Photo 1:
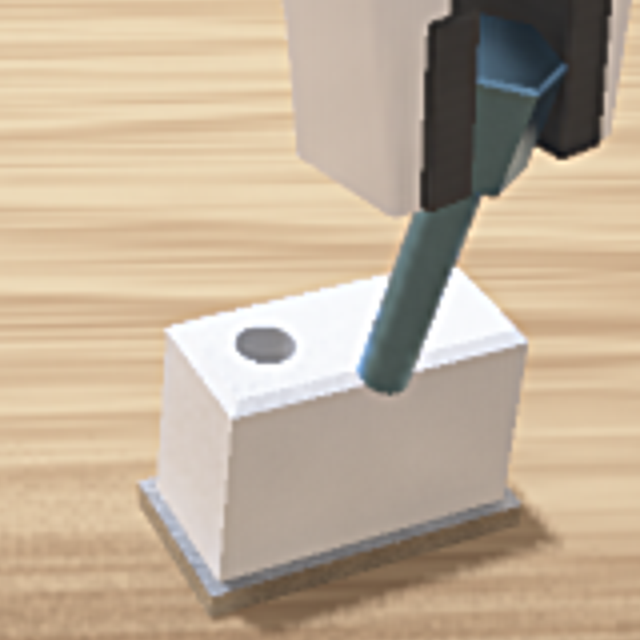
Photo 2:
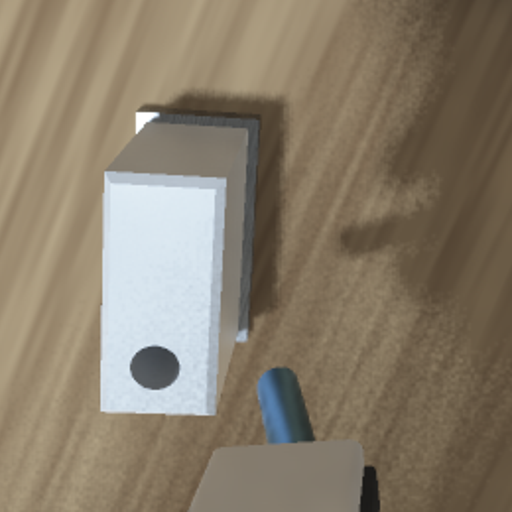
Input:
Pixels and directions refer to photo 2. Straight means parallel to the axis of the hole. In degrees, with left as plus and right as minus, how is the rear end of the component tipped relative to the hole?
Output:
-12.5°
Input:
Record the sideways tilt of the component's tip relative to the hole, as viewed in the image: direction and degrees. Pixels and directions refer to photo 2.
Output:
Left, 12.5°
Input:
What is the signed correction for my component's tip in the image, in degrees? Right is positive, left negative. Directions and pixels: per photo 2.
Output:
12.5°
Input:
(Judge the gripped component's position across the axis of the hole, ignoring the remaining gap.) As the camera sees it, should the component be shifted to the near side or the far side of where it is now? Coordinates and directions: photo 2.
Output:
the far side
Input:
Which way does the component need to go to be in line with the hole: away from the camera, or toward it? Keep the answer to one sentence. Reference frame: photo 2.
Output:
It needs to go away from the camera.
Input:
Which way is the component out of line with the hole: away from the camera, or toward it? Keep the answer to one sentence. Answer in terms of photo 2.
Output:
It is out of line toward the camera.
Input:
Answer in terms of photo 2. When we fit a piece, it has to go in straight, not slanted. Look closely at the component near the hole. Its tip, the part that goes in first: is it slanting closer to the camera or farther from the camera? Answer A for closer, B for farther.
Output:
B
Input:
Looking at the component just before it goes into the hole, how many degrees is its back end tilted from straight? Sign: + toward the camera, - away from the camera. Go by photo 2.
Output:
+5.3°
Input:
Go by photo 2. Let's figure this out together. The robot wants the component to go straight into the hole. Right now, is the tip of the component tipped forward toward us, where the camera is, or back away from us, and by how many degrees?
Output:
Back away from us, 5.3 degrees.
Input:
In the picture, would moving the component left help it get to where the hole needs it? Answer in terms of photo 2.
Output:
Yes
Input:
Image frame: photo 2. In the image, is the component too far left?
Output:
No
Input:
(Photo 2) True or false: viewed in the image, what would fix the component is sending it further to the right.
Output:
False
